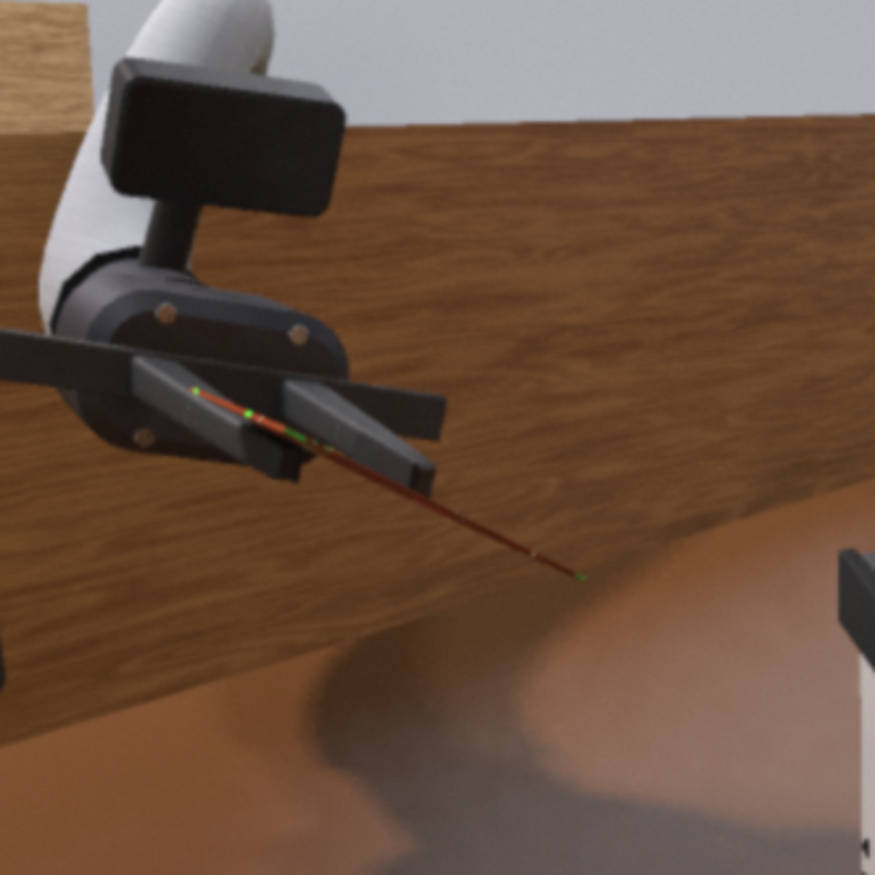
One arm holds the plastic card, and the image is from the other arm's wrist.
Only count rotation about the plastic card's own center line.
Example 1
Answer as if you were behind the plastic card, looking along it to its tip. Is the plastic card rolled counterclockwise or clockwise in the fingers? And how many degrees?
18° counterclockwise

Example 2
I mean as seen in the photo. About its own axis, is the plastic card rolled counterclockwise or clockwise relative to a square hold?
Clockwise

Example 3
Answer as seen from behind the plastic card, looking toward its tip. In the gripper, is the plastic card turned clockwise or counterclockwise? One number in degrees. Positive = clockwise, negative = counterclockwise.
-18

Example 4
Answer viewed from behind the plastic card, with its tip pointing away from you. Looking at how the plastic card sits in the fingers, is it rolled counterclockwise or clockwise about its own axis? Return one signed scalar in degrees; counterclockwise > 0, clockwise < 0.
18
